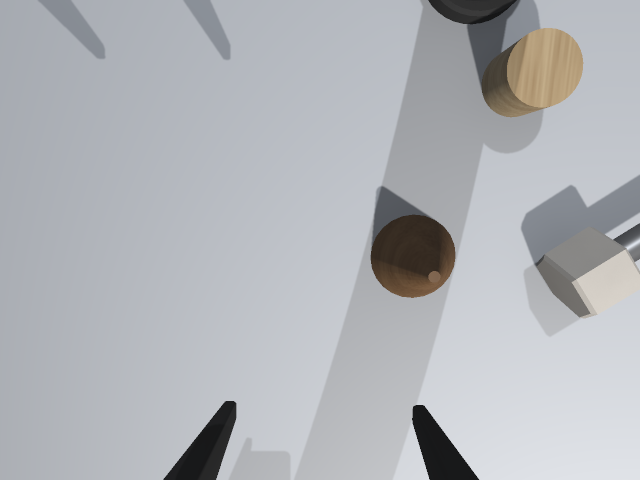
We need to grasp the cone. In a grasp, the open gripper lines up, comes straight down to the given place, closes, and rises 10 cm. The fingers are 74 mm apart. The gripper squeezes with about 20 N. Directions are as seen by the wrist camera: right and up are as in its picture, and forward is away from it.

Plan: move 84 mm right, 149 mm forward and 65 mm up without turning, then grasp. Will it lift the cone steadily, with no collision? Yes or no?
No

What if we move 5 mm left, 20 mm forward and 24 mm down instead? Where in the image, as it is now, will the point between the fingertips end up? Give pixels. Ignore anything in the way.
[313, 444]

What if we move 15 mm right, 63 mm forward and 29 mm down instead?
[349, 415]

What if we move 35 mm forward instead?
[323, 382]

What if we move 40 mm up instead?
[324, 315]

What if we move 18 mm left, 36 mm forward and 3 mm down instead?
[289, 387]

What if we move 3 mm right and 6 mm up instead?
[332, 397]

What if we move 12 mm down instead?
[324, 440]

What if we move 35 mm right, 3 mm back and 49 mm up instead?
[407, 296]
